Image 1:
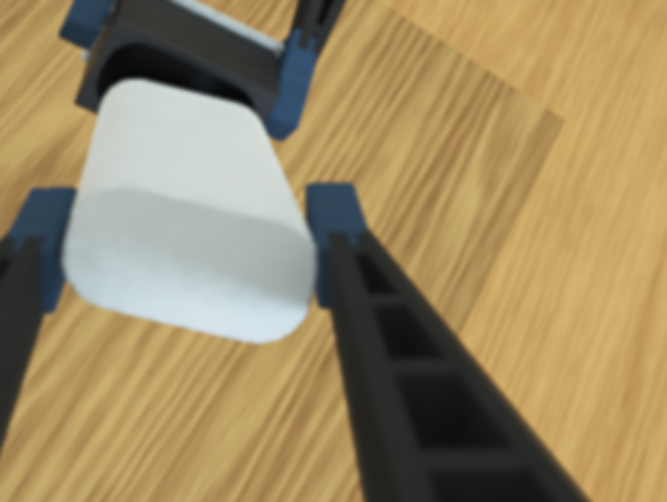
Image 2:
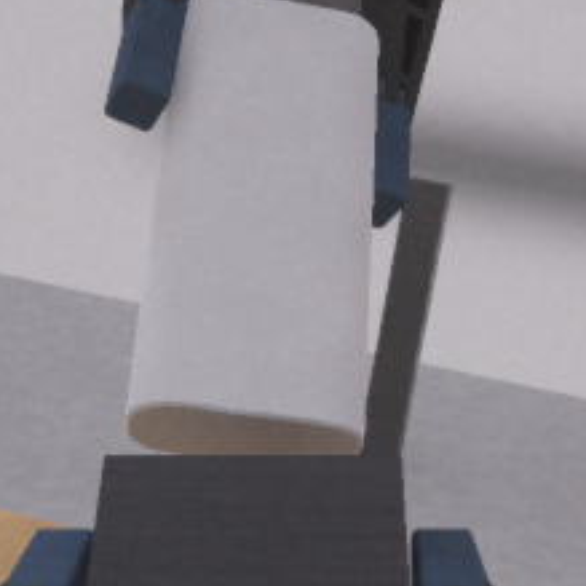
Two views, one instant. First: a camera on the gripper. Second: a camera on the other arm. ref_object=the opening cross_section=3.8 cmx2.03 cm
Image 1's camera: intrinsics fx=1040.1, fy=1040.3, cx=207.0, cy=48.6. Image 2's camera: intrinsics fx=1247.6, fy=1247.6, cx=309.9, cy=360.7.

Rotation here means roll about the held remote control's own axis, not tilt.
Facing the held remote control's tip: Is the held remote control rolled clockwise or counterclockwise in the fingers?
Counterclockwise
